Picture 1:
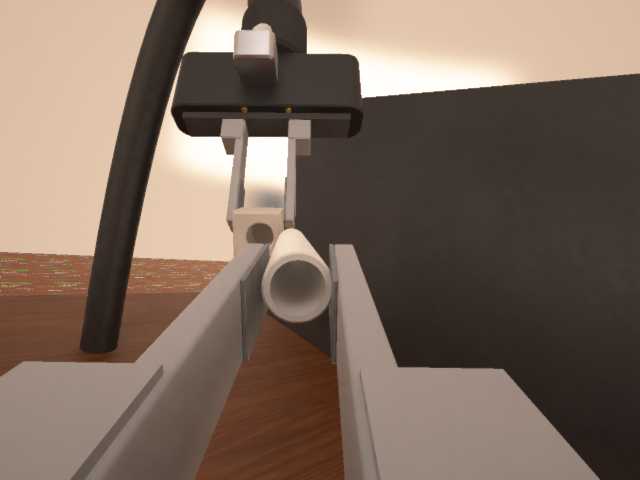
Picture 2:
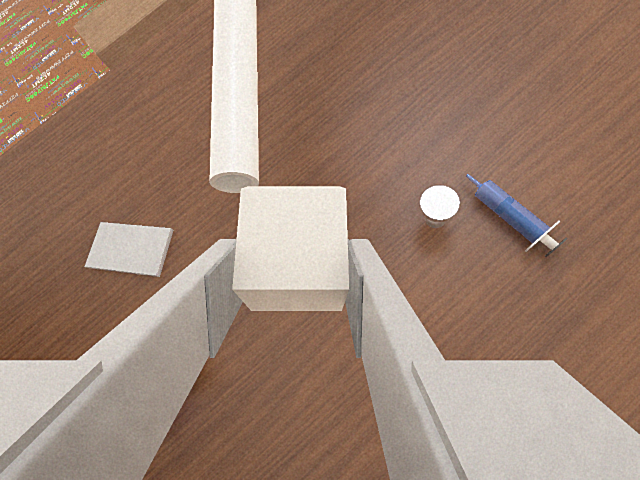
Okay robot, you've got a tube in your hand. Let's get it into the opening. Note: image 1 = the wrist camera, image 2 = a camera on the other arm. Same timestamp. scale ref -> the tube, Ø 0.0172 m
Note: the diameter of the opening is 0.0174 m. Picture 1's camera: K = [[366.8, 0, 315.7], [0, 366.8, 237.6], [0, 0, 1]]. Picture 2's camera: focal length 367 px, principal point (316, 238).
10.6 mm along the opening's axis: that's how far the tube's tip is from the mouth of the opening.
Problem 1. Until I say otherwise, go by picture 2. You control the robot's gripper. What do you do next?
Swing the tube's tail end 4° right and 4° farther from the camera, pivoting on its tip. Move the tube 20.1 mm right and 5.2 mm closer to the camera. Then guide it straight in.
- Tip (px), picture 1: (291, 242)
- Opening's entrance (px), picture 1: (259, 237)
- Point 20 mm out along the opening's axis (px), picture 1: (255, 242)
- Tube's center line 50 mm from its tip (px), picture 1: (292, 250)
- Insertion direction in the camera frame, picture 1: [-0.02, -0.15, 0.99]
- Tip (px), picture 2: (234, 183)
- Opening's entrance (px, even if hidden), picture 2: (291, 207)
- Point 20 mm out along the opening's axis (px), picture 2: (292, 158)
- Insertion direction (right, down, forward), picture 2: [0.00, 0.93, -0.37]
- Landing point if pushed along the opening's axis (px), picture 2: (232, 209)
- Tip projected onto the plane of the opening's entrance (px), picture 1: (292, 239)
